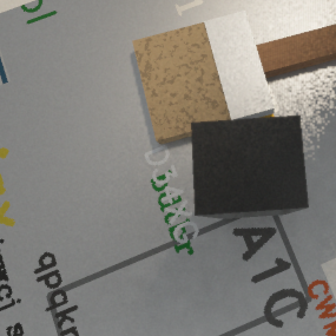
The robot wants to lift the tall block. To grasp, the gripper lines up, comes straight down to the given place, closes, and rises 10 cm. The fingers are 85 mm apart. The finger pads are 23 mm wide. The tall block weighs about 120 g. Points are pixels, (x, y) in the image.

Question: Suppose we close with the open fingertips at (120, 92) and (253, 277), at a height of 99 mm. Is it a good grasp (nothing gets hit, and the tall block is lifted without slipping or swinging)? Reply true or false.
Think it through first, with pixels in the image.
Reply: Way in: clear.
The fingers overlap it by 21 mm from their tips.
They meet a corner or a slope.
That's too steep for friction to hold.
Answer: false
